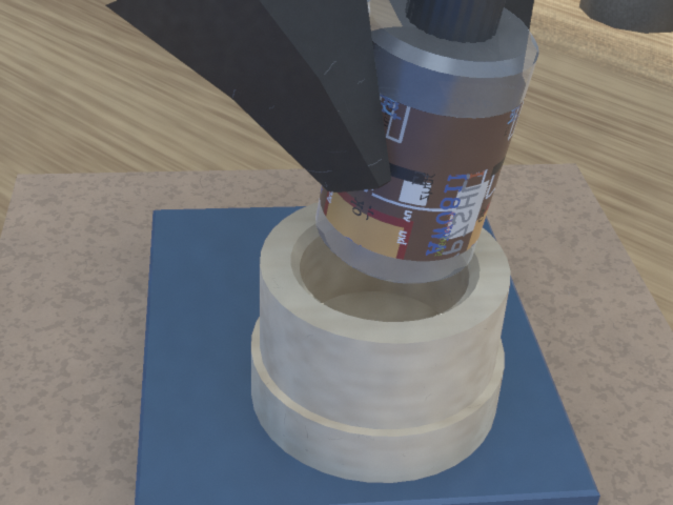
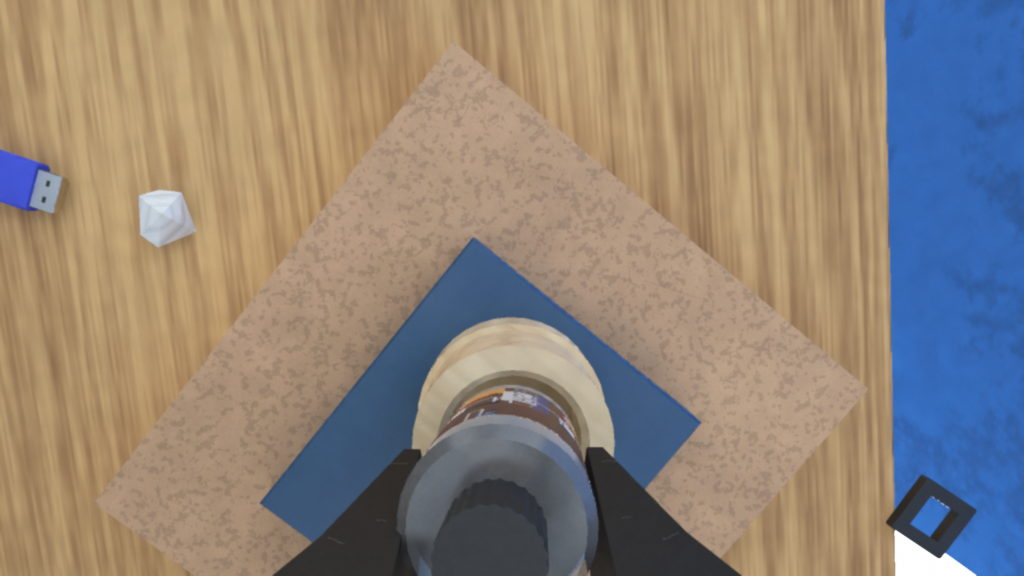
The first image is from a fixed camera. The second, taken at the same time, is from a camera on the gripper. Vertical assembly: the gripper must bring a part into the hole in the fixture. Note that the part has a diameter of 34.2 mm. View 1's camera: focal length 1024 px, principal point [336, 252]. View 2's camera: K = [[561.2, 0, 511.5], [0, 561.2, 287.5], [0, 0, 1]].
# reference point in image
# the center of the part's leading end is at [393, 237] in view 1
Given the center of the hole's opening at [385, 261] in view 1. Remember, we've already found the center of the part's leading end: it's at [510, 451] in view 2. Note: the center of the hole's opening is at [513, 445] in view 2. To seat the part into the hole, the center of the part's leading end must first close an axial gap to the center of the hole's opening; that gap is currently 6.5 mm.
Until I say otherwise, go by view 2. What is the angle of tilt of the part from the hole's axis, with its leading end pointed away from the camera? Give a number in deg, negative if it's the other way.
+7.1

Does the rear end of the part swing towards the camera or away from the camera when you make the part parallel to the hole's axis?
Away

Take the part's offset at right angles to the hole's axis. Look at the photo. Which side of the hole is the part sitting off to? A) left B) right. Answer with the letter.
A

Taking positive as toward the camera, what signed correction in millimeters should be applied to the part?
-1.0 mm

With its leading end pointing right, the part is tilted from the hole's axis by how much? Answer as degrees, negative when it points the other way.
+3.4

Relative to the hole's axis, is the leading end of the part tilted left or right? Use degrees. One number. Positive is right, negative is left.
+3.4
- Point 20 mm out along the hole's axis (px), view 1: [392, 182]
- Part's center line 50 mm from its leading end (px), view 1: [450, 22]
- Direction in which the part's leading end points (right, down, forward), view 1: [-0.17, 0.78, 0.61]
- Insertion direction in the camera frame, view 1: [-0.04, 0.81, 0.58]
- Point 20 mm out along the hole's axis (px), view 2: [515, 477]
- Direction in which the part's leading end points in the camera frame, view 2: [0.05, 0.03, 1.00]
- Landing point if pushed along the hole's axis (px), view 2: [510, 441]
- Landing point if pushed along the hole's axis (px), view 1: [391, 261]
